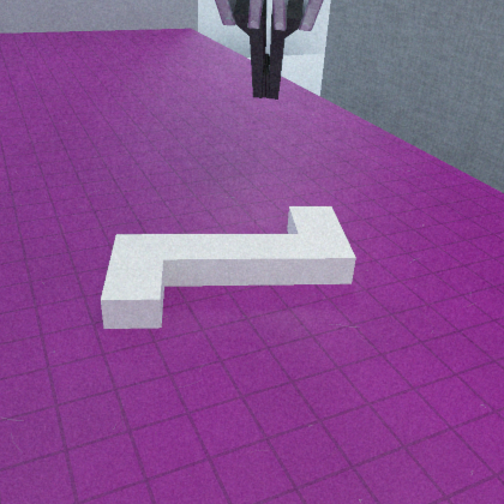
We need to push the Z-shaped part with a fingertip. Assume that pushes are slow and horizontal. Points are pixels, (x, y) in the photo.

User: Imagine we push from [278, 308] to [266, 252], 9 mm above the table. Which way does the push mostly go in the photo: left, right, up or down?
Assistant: up

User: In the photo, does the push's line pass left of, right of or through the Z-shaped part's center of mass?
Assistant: Right of it

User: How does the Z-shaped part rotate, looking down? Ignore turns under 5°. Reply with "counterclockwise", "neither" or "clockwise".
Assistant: counterclockwise
